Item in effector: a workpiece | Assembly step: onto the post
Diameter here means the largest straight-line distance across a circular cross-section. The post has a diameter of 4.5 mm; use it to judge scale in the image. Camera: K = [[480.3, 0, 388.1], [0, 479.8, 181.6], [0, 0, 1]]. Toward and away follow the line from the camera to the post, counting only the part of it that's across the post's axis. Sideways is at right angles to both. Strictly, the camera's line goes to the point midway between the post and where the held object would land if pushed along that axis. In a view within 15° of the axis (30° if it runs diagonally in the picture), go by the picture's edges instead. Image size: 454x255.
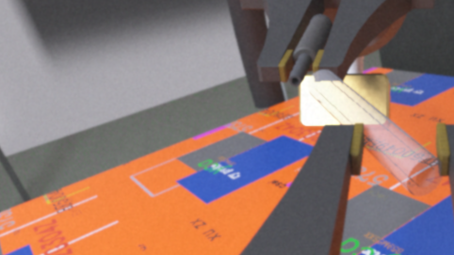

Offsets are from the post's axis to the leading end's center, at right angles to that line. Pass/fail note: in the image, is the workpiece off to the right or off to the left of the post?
Off to the right

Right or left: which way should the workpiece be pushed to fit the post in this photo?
It should be pushed to the left.

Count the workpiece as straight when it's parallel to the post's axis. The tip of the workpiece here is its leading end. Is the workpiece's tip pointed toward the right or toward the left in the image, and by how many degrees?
Toward the left, 27.3°

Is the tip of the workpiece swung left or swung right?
It's swung left.

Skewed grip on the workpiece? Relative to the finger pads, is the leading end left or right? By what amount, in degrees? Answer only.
Left, 30.4 degrees

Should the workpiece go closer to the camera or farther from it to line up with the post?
Farther

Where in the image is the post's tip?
[295, 81]

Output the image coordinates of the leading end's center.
[322, 84]

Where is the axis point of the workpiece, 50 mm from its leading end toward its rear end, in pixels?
[413, 166]

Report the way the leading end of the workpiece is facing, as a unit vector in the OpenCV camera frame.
[-0.49, -0.49, 0.72]

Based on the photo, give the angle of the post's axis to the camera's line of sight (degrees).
25.2 degrees

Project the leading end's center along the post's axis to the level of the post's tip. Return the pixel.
[323, 81]

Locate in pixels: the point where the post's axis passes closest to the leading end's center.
[293, 84]
